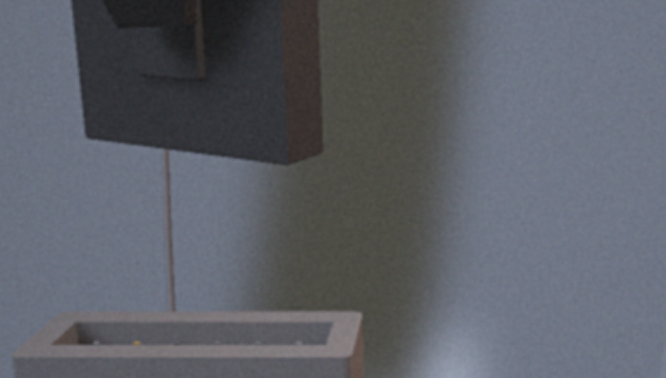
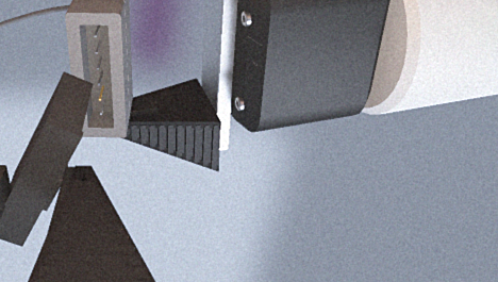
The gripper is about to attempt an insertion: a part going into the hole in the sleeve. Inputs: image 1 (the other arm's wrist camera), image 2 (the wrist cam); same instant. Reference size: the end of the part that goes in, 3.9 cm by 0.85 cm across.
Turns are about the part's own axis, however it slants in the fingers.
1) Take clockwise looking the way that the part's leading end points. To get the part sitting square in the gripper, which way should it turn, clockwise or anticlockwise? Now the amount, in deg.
anticlockwise, 27°
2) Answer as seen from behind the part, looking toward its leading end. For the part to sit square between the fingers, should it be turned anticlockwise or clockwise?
anticlockwise
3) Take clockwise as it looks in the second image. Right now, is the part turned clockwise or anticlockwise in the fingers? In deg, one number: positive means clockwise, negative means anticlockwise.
27
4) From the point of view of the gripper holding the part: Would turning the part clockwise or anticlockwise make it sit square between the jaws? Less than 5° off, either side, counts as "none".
anticlockwise
